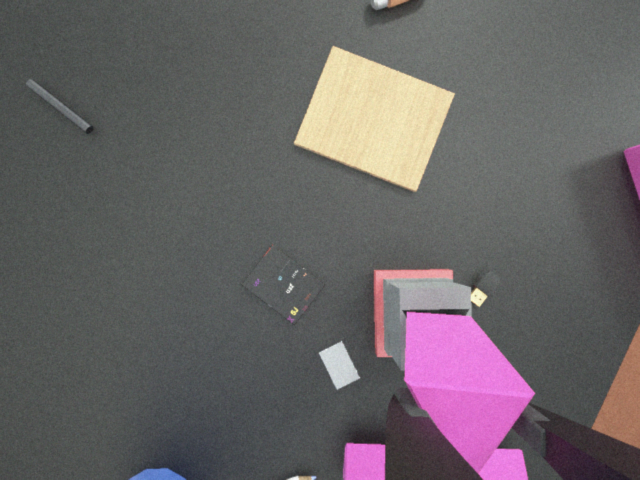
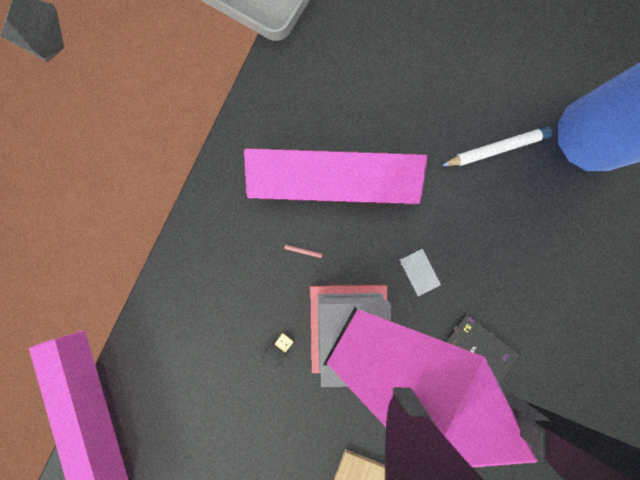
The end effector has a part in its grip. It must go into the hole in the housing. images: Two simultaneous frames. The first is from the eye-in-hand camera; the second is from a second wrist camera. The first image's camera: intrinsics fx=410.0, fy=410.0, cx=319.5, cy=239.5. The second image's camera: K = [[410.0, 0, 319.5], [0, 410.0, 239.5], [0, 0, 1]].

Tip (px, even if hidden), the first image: [437, 331]
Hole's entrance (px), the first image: [436, 328]
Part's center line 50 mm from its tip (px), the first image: [443, 349]
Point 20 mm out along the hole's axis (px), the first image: [444, 335]
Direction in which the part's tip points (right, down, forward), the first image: [0.21, 0.01, 0.98]
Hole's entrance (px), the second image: [356, 344]
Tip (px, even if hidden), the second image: [356, 344]
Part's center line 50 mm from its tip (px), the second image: [381, 361]
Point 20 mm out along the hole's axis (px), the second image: [358, 351]
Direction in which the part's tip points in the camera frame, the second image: [-0.21, 0.05, 0.98]
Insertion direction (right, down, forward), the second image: [0.00, 0.05, 1.00]
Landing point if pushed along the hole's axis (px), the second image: [356, 343]
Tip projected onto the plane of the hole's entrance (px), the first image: [435, 330]

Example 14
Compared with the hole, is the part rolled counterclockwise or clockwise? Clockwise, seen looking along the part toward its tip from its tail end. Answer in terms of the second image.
Clockwise

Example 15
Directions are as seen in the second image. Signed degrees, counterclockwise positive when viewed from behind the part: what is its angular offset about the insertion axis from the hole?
-3

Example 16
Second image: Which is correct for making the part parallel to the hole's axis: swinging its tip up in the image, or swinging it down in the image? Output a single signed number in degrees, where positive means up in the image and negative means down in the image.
0

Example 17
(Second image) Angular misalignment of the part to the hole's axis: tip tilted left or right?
Left

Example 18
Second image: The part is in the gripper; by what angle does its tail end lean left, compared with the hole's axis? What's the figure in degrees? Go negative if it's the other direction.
-12
